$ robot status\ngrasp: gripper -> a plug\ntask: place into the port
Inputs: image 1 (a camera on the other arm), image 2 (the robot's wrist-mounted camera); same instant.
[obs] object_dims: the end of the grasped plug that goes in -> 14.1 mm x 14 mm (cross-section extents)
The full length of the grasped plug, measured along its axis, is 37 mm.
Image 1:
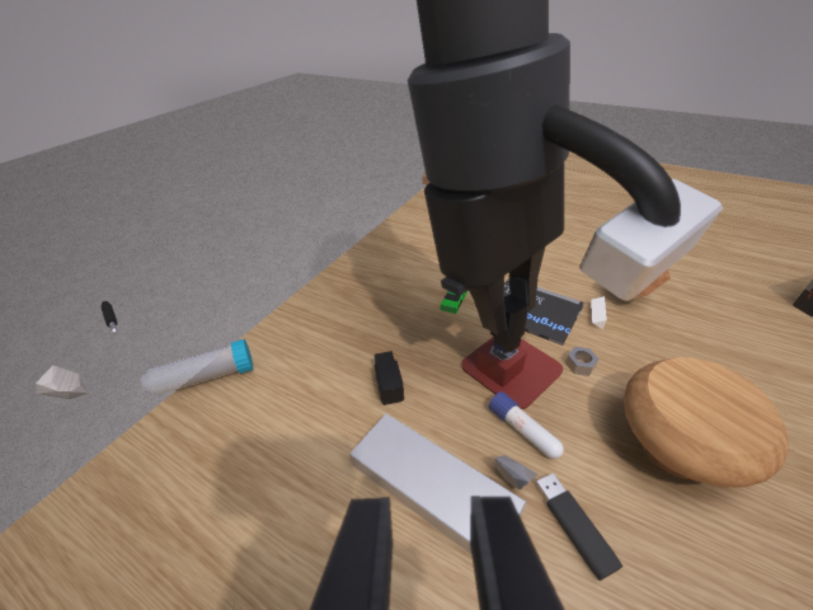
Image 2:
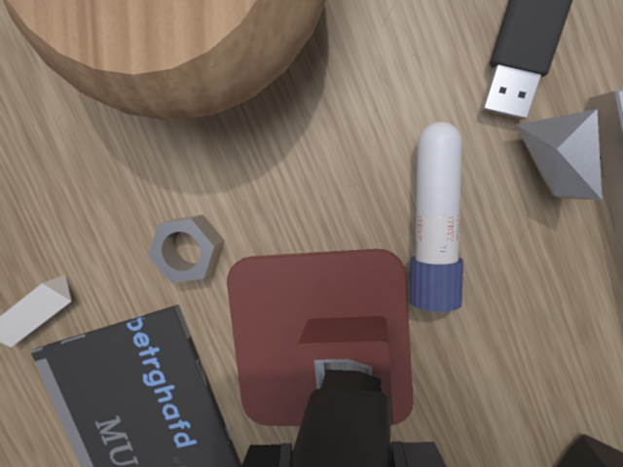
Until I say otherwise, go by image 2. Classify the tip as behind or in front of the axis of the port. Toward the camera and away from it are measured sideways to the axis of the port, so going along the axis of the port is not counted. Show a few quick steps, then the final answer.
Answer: Image 2: tip at (354, 394), port at (344, 385)
Image 1: tip at (505, 345), port at (502, 350)
Let g be the gap along the axis, d the offset away from image 2's camera, and s the offset to the right in image 2
s ≈ 2.8 mm
In image 2 it looks 1.7 mm out along the axis: 0.49 g + 0.87 d - 0.02 s = 1.7
In image 1 it looks 3.8 mm out along the axis: 0.69 g + 0.47 d - 0.55 s = 3.8
Solving: g = 10.3 mm, d = -3.8 mm
=> in front
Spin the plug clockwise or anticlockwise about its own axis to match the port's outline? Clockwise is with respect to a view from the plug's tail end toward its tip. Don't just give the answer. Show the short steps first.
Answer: Across its tip, its midline runs from (327, 392) to (381, 395)
Matched to the port, that would run from (327, 394) to (381, 394)
So it's rolled about 3° clockwise
=> anticlockwise
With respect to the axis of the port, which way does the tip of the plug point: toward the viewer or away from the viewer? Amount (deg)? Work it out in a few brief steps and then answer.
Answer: Tip at (354, 394)
20 mm back along its center line: (346, 448)
If it were straight, that would be at (349, 443)
The difference has a component of 5.8 px away from the viewer
At about 4.18 px/mm, that's 5.8 / 4.18 = 1.4 mm
Its tail end leans asin(1.4 / 20) = 4° that way, so its tip points toward the viewer
=> 4° toward
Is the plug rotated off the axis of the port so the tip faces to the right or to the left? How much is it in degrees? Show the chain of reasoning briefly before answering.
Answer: Tip at (354, 394)
20 mm back along its center line: (346, 448)
If it were straight, that would be at (349, 443)
The difference has a component of 3.1 px to the left
At about 4.71 px/mm, that's 3.1 / 4.71 = 0.7 mm
Its tail end leans asin(0.7 / 20) = 2° that way, so its tip points to the right
=> 2° right
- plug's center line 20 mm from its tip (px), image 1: (508, 323)
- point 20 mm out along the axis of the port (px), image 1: (506, 331)
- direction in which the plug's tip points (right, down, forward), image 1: [0.04, 0.81, 0.59]
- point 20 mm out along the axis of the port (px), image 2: (339, 428)
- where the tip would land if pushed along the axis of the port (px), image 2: (355, 375)
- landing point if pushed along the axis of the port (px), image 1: (503, 355)
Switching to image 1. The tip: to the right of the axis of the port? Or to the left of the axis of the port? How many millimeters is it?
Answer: 1.0 mm right
